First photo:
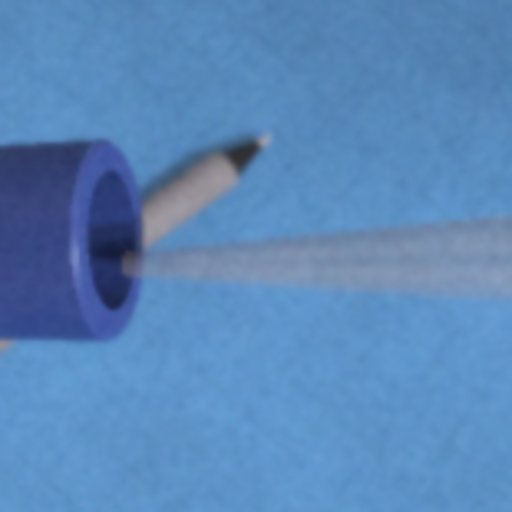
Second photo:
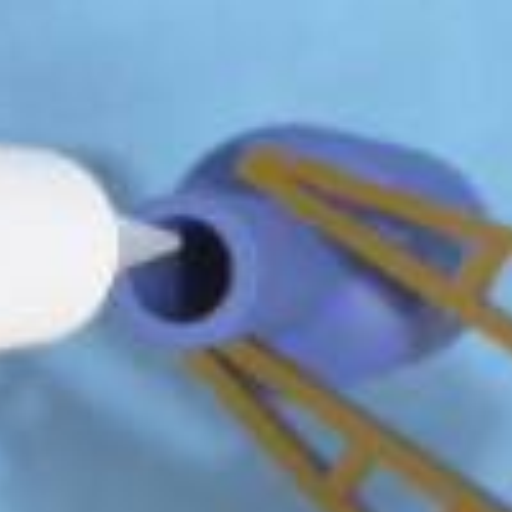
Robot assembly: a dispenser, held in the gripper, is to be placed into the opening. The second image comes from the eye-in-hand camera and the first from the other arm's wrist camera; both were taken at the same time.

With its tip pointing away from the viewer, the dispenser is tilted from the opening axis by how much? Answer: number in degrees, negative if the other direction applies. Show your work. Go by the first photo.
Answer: If it were straight, the dispenser would be seen about 71° from end-on
It's seen about 71° from end-on
Its back end leans 71 - 71 = 0°
So: 0

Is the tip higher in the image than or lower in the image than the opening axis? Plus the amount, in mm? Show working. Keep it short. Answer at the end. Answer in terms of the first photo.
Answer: Tip at [125, 264], opening at [112, 240]
Gap along the axis ≈ 0.2 mm
Pushed straight in, it lands at [123, 264]
Its miss has a component of 24.8 px toward the bottom of the picture
Scale that way ≈ 14.34 px/mm
Offset = 24.8 / 14.34 = 1.7 mm
So: lower, 1.7 mm

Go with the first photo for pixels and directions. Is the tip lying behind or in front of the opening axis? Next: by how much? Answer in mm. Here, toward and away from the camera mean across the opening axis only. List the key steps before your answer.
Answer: The first photo: tip at [125, 264], opening at [112, 240]
The second photo: tip at [171, 241], opening at [180, 269]
Let g be the gap along the axis, d the offset away from the first photo's camera, and s the offset downward in the first photo
s ≈ 1.7 mm
In the first photo it looks 0.8 mm out along the axis: 0.94 g + 0.34 d = 0.8
In the second photo it looks 0.6 mm out along the axis: 0.24 g + 0.77 d - 0.59 s = 0.6
Solving: g = 0.1 mm, d = 2.0 mm
So: behind, 2.0 mm
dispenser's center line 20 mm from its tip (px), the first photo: [421, 259]
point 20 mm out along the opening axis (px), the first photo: [413, 233]
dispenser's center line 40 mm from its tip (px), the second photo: [41, 245]
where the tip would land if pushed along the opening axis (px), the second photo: [172, 241]
